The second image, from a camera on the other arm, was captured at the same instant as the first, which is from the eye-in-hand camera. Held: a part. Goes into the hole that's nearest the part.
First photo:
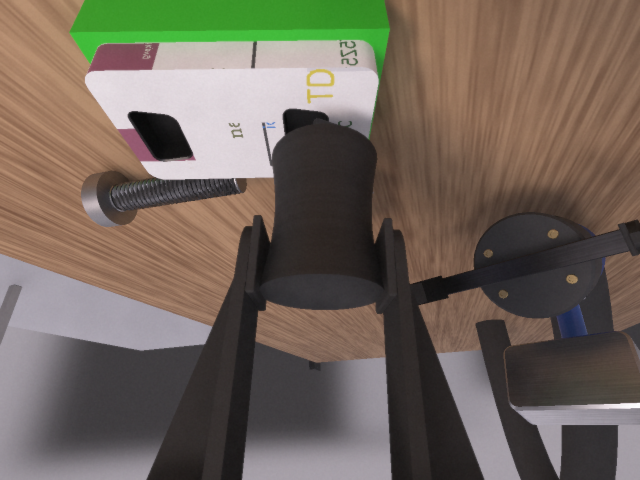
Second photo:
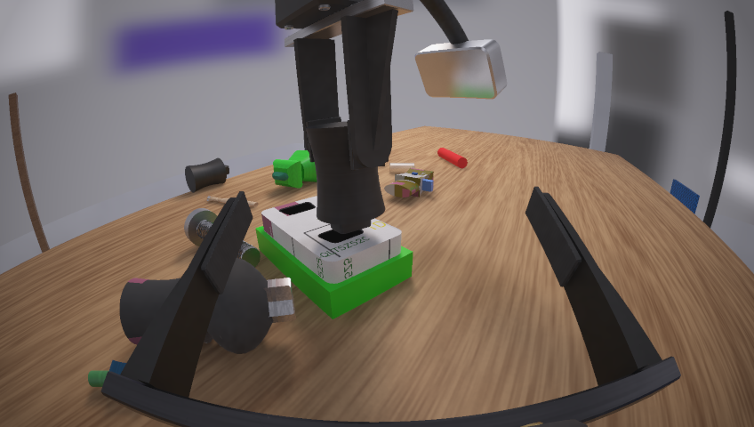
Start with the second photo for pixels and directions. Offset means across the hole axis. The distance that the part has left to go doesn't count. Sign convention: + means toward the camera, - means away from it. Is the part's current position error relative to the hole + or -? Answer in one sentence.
The error is +.
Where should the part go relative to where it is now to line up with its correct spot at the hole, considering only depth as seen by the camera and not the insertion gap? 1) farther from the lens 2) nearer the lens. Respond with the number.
1
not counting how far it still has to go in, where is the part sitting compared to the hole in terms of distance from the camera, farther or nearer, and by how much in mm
nearer, 3.7 mm
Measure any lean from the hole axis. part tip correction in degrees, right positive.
-3
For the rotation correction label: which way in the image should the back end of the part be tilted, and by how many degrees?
Right, 3°
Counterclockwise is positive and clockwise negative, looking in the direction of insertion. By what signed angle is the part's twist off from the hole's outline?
-12°
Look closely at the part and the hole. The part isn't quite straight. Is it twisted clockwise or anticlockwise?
clockwise
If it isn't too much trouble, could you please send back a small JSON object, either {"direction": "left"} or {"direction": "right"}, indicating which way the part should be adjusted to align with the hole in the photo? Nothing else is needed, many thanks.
{"direction": "left"}
